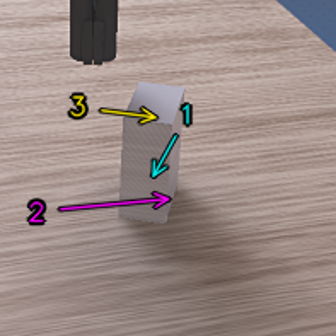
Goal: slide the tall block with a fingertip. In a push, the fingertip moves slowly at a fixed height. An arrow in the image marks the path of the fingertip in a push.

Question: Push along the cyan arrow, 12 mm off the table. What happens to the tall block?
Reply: It slides along with almost no turn.
